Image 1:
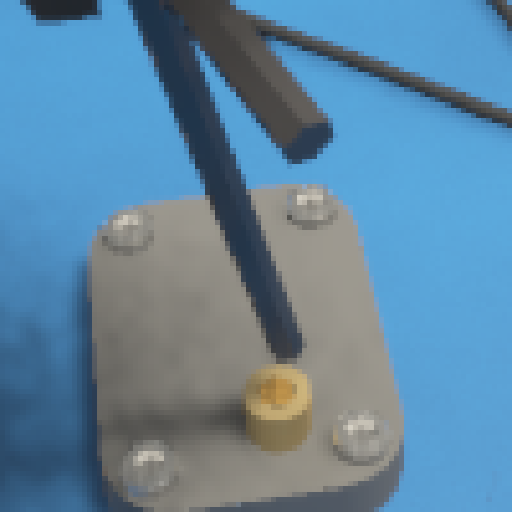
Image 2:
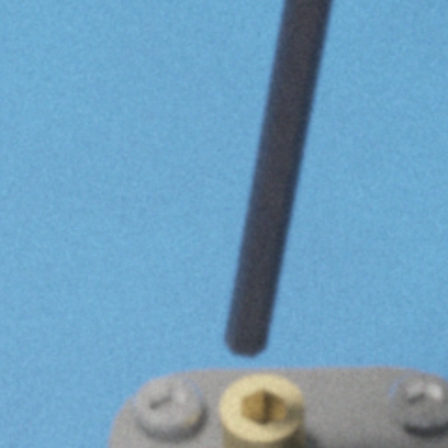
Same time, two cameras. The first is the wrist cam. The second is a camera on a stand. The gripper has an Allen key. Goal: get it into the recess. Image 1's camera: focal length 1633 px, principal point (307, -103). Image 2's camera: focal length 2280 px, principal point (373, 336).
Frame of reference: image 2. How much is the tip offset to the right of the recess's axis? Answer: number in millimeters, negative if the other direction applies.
-1.4
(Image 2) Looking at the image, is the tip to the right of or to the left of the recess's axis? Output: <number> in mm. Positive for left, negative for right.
1.4
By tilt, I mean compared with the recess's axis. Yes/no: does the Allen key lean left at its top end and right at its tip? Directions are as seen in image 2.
no
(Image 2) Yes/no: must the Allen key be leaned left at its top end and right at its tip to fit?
yes
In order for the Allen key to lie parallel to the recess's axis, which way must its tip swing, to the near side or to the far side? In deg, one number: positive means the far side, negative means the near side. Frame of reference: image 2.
13
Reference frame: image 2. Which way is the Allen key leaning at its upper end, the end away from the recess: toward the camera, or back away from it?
Back away from it
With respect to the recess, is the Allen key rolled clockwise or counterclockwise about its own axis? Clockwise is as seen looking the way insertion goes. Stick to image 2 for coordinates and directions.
counterclockwise
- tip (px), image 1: (287, 348)
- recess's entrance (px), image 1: (276, 392)
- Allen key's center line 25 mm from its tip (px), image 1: (245, 239)
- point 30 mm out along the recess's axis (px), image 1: (266, 204)
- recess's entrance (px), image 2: (262, 407)
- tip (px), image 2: (244, 347)
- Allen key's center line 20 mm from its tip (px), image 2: (279, 157)
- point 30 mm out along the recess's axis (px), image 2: (255, 175)
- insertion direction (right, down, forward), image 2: [-0.02, 0.65, 0.76]
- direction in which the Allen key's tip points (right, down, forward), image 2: [-0.18, 0.80, 0.57]
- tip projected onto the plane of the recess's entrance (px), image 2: (246, 403)
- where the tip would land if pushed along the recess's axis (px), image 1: (290, 393)
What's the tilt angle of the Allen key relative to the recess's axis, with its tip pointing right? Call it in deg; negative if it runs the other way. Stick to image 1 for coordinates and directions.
9
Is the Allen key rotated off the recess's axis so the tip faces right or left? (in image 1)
right
